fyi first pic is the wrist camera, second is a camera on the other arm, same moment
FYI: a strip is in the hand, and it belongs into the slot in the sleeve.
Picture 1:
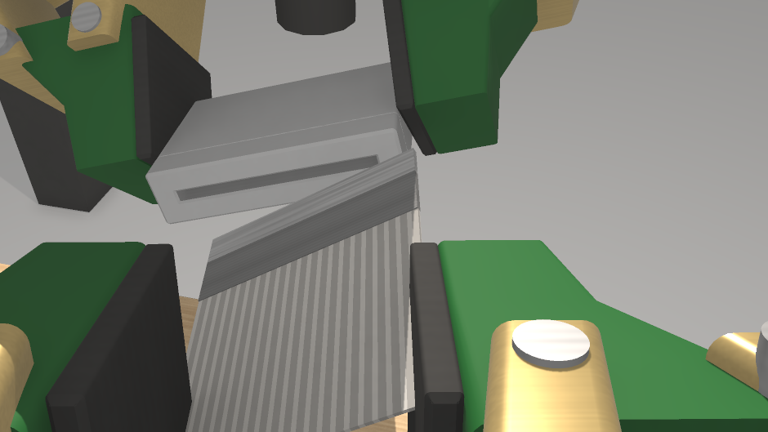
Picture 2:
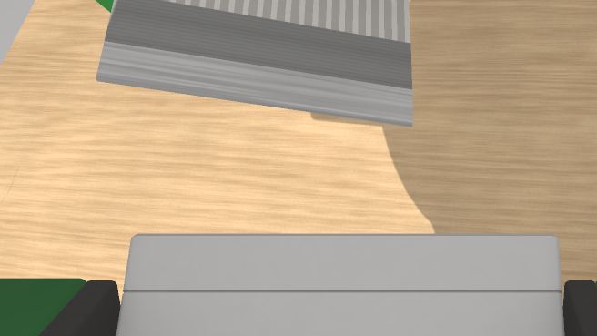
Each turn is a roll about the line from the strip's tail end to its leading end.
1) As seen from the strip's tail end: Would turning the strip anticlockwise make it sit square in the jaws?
No
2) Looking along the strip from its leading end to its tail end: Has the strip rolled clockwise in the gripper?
Yes
